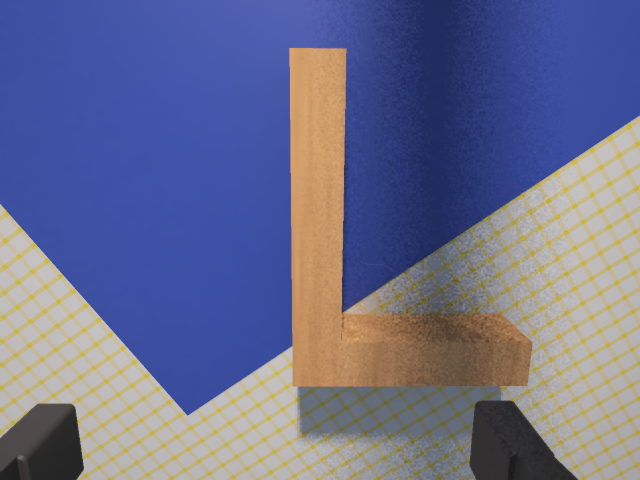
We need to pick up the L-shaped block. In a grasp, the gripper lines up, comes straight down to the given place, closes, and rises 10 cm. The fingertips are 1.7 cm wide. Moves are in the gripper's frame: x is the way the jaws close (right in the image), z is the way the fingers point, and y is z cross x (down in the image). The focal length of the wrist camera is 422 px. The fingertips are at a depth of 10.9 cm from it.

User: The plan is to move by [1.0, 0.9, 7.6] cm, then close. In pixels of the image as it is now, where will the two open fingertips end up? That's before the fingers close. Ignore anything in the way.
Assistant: [200, 338] and [430, 337]

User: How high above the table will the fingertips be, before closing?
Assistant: 2.5 cm

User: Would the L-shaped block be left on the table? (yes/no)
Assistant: yes

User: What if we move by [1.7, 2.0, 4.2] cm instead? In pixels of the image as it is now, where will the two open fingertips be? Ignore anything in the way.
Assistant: [196, 407] and [471, 405]
